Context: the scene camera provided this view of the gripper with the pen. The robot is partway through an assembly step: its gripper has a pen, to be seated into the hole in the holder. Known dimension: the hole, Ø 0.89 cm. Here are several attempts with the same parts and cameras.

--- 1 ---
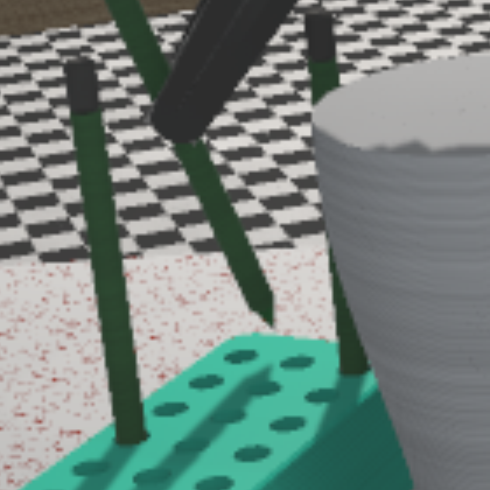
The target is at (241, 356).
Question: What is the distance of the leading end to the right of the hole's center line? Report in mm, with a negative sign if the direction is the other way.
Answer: 9.1
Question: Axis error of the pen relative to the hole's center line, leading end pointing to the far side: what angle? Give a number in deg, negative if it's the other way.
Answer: 15
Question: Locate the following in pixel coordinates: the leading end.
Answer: (274, 329)
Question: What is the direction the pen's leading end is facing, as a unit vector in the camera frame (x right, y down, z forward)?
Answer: [0.22, 0.78, 0.59]

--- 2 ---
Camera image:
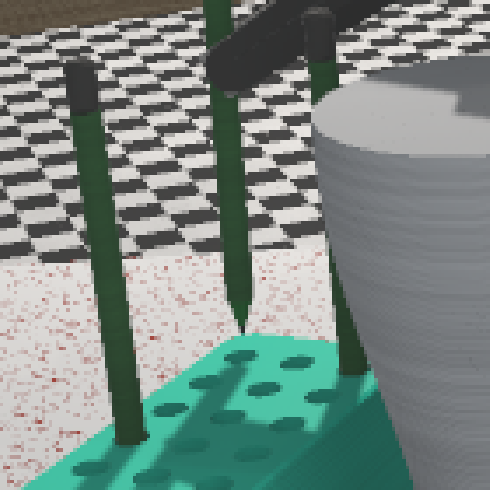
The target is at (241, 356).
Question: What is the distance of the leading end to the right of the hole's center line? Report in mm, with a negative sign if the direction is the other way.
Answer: 1.1
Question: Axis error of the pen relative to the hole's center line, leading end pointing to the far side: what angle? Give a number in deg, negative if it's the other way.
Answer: -10
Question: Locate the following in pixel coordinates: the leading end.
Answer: (242, 333)
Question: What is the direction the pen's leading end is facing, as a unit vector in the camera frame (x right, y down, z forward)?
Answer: [0.04, 0.99, 0.16]

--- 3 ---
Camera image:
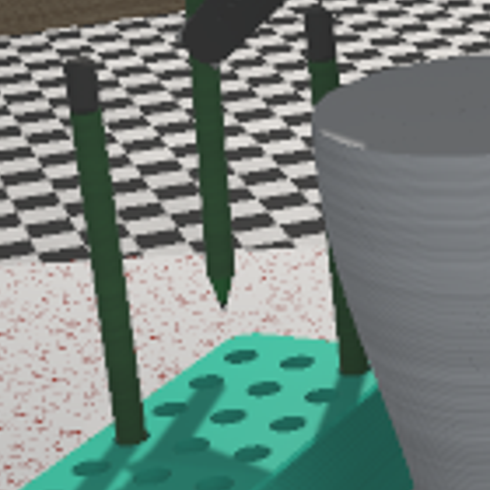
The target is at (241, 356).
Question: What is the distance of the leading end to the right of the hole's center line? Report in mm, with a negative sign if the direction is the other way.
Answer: -3.0
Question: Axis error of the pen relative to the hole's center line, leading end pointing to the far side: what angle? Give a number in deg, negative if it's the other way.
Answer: -9
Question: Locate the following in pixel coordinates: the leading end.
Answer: (223, 310)
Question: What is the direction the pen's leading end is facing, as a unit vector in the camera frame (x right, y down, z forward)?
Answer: [0.04, 0.98, 0.17]

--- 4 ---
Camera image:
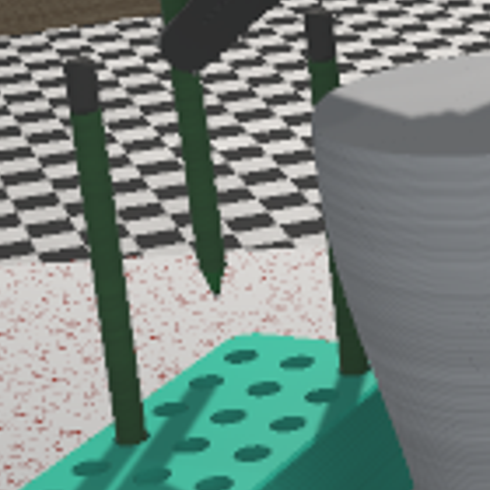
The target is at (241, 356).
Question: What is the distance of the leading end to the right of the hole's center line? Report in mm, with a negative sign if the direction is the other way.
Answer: -4.2
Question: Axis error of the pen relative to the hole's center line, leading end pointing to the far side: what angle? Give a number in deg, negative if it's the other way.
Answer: 4
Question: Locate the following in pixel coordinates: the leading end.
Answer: (217, 298)
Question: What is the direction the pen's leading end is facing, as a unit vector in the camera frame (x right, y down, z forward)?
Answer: [0.04, 0.92, 0.39]

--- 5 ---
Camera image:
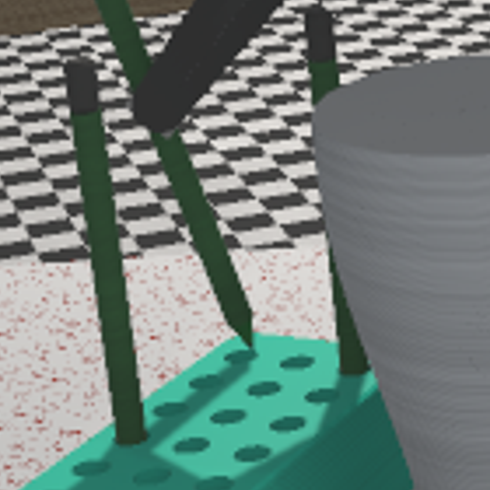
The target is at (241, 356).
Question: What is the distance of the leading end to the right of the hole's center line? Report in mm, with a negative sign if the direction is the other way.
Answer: 3.1
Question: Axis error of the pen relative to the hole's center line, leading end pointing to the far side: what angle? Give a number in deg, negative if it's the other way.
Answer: 1
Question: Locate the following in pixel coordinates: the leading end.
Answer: (252, 350)
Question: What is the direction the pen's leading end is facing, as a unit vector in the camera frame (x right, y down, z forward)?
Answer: [0.26, 0.88, 0.39]

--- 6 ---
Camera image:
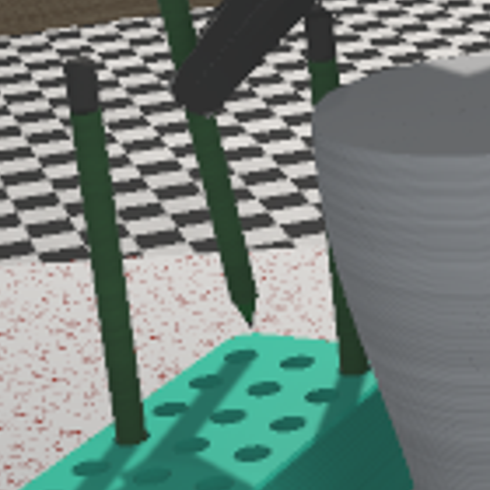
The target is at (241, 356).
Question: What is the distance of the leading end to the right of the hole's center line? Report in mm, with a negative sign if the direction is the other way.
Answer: 3.5
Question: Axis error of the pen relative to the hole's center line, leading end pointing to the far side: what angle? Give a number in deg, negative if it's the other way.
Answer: 8
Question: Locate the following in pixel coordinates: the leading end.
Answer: (251, 327)
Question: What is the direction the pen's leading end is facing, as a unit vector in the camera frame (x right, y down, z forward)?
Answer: [0.11, 0.88, 0.46]

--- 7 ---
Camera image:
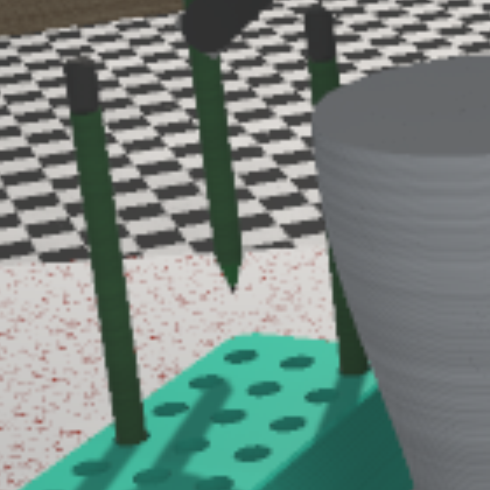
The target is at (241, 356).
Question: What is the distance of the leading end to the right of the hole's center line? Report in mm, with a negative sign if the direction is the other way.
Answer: 0.0
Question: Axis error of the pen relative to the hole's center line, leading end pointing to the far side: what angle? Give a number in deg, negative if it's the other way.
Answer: 0
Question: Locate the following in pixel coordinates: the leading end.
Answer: (233, 293)
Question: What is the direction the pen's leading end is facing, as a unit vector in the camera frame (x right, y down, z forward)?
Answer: [0.04, 0.94, 0.33]

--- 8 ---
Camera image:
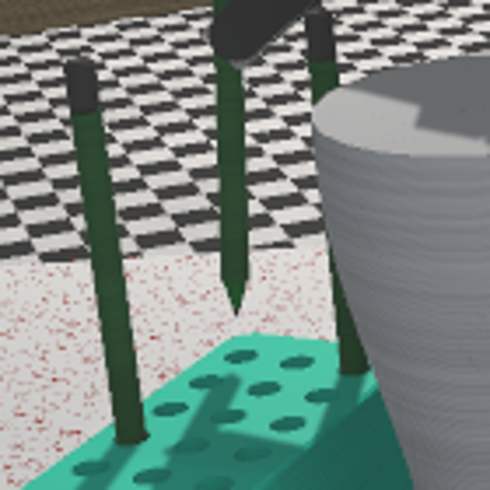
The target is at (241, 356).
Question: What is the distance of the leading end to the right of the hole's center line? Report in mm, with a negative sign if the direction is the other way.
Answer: 0.1
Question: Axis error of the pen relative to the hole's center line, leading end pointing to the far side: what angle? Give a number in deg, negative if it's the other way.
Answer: -10
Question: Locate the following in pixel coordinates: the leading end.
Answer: (236, 316)
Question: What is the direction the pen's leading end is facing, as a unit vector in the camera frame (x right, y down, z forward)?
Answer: [0.00, 0.99, 0.14]
